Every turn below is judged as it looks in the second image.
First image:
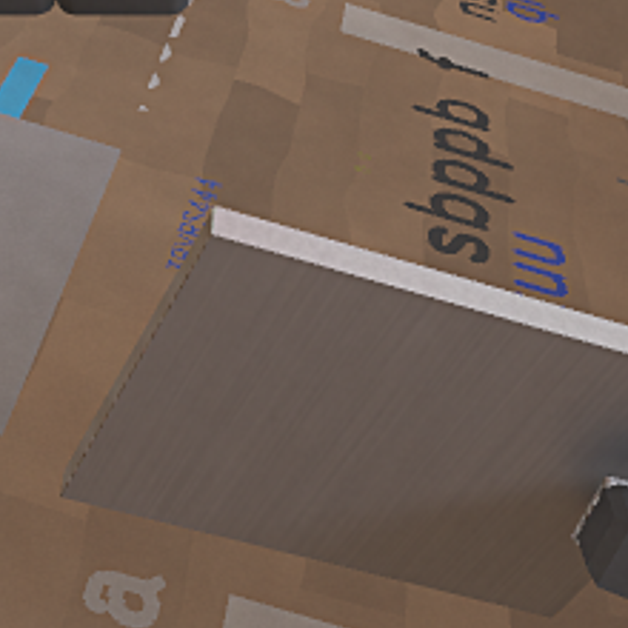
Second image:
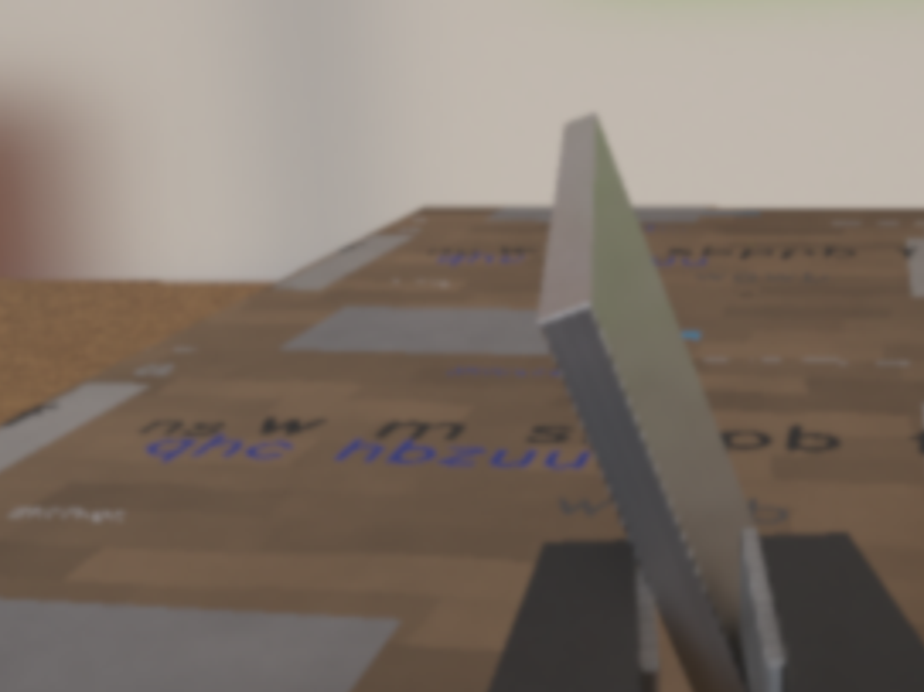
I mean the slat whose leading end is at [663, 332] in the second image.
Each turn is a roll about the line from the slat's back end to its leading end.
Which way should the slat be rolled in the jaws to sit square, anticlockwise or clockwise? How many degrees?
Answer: 19 degrees clockwise
